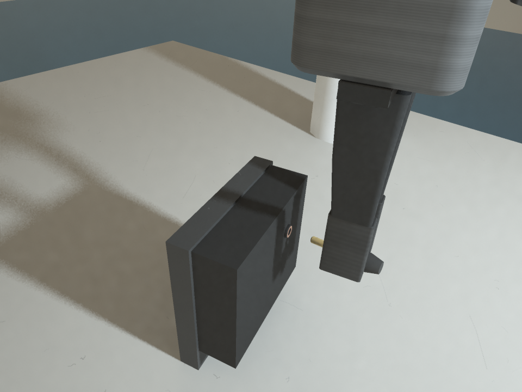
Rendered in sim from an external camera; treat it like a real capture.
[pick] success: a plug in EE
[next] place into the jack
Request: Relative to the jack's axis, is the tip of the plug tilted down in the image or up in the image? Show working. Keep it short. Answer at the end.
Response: Tip at (311, 239)
30 mm back along its center line: (362, 260)
If it were straight, that would be at (365, 257)
The difference has a component of 3.4 px down in the image
At about 1.92 px/mm, that's 3.4 / 1.92 = 1.8 mm
Its tail end leans asin(1.8 / 30) = 3° that way, so its tip points up in the image
Answer: up
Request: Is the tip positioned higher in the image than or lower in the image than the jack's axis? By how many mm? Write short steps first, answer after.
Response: Tip at (311, 239), jack at (289, 231)
Gap along the axis ≈ 13.1 mm
Pushed straight in, it lands at (289, 231)
Its miss has a component of 0.3 px up in the image
Scale that way ≈ 1.78 px/mm
Offset = 0.3 / 1.78 = 0.2 mm
Answer: higher, 0.2 mm
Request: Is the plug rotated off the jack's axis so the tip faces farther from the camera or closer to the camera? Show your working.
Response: If it were straight, the plug would be seen about 79° from end-on
It's seen about 70° from end-on
Its tail end leans 79 - 70 = 9° closer to the camera, so its tip points farther from the camera
Answer: farther
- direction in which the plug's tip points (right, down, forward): [-0.82, -0.31, 0.48]
